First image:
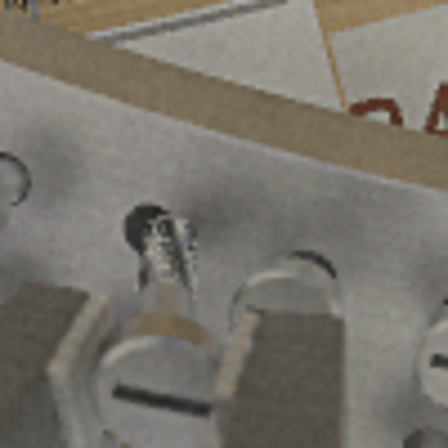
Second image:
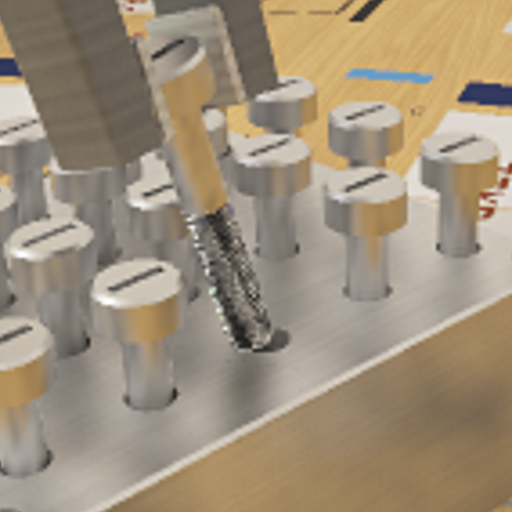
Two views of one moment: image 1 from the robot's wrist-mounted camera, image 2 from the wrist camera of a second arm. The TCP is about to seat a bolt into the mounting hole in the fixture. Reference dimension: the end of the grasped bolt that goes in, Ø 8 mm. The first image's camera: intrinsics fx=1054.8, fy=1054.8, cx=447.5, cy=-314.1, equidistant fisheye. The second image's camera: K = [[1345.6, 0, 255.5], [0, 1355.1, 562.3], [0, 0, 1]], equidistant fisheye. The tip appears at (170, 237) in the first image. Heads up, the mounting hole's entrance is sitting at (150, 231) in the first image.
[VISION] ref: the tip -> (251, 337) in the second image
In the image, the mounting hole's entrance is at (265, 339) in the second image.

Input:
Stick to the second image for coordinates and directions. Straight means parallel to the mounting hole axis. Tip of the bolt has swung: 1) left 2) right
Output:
2

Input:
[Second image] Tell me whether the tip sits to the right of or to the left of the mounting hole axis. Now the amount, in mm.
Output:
2.4 mm left

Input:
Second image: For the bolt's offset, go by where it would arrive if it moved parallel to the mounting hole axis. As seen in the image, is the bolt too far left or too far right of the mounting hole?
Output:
Too far left

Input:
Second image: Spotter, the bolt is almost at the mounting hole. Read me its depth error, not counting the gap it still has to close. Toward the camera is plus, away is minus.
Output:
+3.1 mm

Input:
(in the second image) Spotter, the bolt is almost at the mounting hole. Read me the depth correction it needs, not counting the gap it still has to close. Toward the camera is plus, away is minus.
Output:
-3.1 mm

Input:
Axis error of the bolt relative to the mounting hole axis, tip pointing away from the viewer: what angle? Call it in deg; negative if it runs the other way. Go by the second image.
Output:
9
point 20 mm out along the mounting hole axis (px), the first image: (109, 264)
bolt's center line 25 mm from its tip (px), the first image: (167, 296)
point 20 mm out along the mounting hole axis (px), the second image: (258, 236)
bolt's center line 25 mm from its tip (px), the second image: (211, 220)
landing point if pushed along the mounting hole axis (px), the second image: (252, 349)
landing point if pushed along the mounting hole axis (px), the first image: (174, 233)
